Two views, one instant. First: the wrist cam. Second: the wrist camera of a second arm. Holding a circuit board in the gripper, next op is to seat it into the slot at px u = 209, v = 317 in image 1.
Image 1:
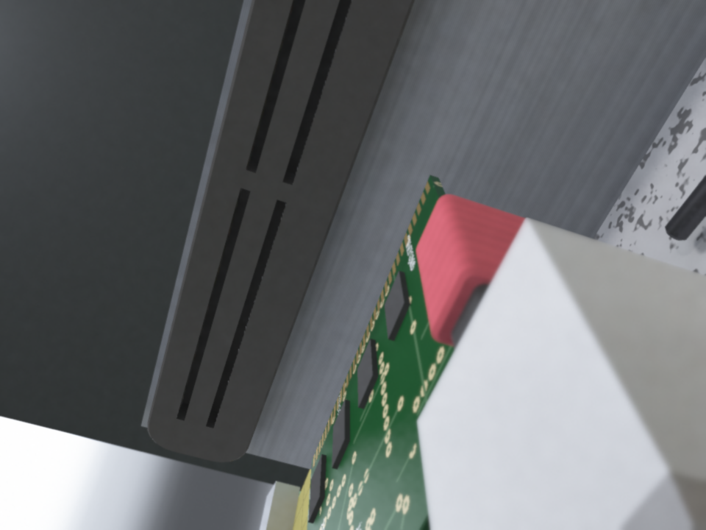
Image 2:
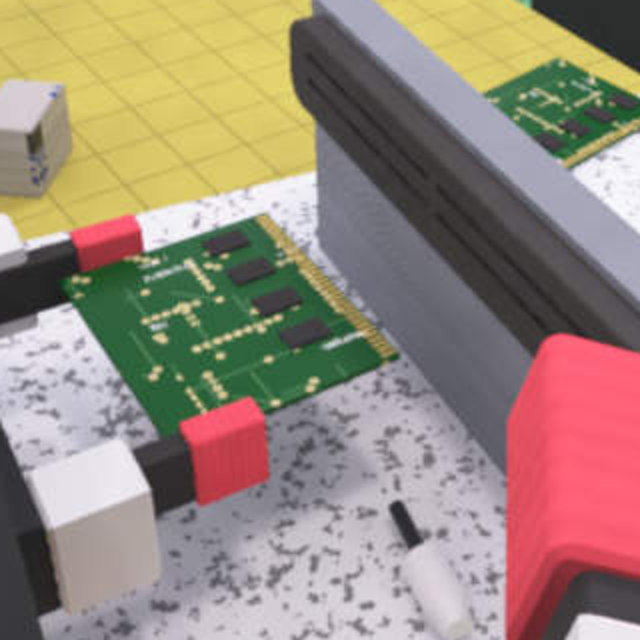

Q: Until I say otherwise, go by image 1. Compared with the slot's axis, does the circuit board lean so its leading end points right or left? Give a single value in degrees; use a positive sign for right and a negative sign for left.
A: -1
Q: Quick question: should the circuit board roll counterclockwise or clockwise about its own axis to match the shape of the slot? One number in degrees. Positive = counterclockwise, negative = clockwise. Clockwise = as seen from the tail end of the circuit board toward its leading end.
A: 0
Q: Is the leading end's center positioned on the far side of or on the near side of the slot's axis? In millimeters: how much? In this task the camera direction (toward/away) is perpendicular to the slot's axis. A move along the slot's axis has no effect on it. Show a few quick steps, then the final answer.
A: Image 1: leading end at (367, 335), slot at (209, 317)
Image 2: leading end at (328, 280), slot at (363, 112)
Let g be the gap along the axis, d the offset away from image 1's camera, and s the offset to the right in image 1
s ≈ 33.3 mm
In image 1 it looks -6.7 mm out along the axis: 0.61 g + 0.78 d - 0.15 s = -6.7
In image 2 it looks 18.9 mm out along the axis: 0.92 g + 0.34 d + 0.17 s = 18.9
Solving: g = 21.4 mm, d = -18.9 mm
Answer: near side, 18.9 mm
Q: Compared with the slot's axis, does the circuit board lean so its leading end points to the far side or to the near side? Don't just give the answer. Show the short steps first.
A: Leading end at (367, 335)
30 mm back along its center line: (373, 446)
If it were straight, that would be at (368, 454)
The difference has a component of 9.2 px to the near side
At about 4.9 px/mm, that's 9.2 / 4.9 = 1.9 mm
Its tail end leans asin(1.9 / 30) = 4° that way, so its leading end points to the far side
Answer: far side
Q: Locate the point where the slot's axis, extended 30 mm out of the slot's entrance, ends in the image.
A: (174, 408)
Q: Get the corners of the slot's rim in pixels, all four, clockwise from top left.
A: (239, 191), (249, 194), (185, 418), (176, 416)
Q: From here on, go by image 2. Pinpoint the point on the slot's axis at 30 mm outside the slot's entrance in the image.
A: (253, 141)
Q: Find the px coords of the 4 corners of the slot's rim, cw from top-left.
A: (308, 53), (426, 173), (426, 180), (308, 60)
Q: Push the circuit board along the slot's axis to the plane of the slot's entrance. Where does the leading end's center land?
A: (403, 256)
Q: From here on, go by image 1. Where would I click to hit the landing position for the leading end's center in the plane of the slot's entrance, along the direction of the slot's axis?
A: (367, 278)
